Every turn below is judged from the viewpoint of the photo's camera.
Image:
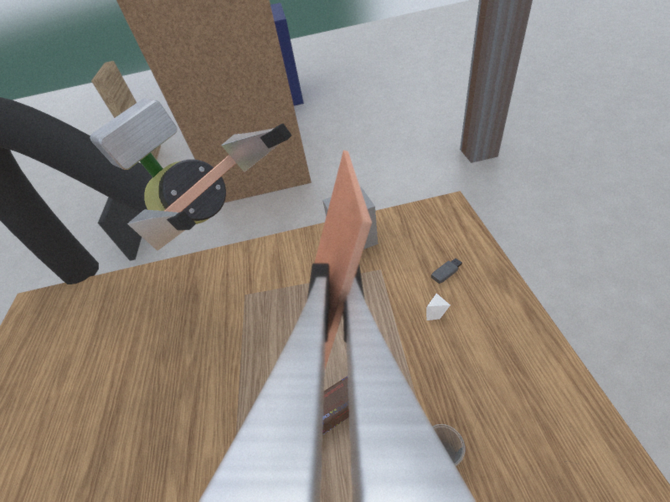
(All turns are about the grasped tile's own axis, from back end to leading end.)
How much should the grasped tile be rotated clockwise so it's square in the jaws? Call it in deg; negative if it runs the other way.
-14
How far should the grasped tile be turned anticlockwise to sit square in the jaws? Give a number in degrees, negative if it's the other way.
14
